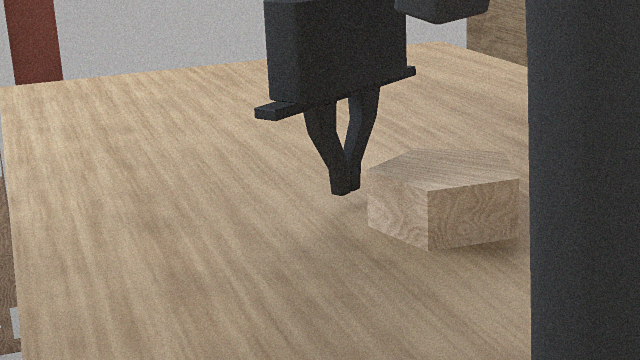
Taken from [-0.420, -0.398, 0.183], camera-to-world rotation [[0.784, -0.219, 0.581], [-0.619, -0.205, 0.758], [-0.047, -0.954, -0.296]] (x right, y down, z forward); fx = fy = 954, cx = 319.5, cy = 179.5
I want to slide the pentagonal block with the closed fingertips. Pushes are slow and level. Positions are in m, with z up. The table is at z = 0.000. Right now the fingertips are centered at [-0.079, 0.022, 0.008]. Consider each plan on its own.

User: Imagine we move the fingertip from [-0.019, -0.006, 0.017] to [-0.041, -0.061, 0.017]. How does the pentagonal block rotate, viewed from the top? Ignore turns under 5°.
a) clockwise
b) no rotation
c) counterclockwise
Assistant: a

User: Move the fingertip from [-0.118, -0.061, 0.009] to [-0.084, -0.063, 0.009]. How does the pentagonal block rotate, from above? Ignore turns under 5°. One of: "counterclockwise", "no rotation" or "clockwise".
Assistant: counterclockwise

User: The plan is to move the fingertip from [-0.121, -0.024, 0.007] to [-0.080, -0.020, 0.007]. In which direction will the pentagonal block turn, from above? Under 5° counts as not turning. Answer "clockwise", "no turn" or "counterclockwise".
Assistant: clockwise

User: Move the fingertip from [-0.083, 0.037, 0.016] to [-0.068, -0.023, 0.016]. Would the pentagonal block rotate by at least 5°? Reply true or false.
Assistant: false

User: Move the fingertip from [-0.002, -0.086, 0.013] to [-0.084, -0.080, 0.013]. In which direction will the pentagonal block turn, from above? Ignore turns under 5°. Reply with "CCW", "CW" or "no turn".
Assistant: CW

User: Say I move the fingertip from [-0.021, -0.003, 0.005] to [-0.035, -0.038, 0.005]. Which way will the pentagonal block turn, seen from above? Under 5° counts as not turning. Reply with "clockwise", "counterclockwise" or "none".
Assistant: clockwise

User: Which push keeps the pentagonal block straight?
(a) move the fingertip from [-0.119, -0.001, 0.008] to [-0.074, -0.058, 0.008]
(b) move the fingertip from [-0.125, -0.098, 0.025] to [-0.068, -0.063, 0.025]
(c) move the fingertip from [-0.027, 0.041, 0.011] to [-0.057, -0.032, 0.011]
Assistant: (c)

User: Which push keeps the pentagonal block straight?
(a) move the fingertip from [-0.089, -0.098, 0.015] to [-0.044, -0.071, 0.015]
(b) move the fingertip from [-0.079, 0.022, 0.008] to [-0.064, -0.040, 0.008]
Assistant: (b)
